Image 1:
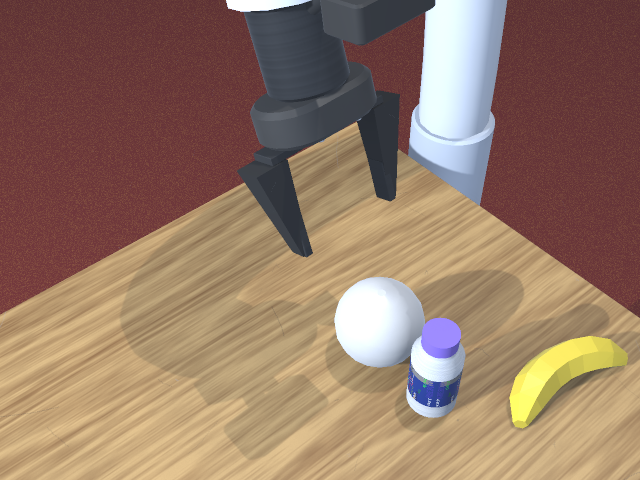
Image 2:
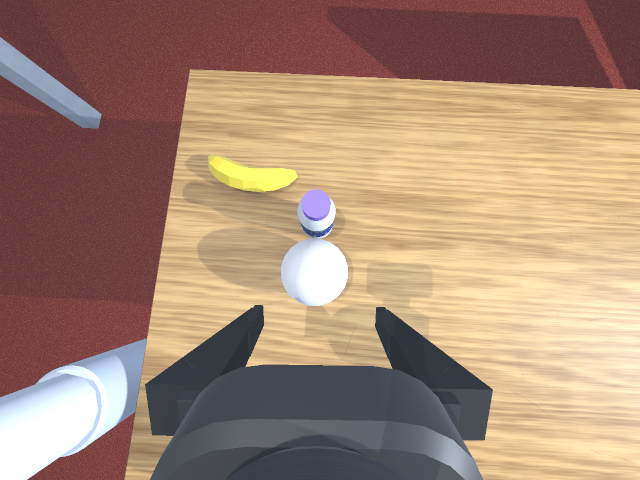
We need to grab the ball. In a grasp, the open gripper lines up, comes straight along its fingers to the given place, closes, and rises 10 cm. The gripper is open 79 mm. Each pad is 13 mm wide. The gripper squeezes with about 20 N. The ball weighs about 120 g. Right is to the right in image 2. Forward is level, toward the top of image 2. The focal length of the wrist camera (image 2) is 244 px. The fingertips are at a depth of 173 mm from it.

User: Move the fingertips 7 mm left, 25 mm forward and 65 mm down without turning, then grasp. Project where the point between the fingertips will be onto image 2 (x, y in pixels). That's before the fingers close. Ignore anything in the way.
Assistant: [312, 280]

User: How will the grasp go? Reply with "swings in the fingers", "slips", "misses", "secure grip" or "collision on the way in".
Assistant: slips

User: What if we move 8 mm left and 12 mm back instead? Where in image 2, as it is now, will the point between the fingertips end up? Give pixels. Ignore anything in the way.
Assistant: [308, 333]

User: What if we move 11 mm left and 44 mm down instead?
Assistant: [307, 309]

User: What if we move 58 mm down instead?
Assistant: [319, 307]

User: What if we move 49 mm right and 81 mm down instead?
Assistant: [367, 304]
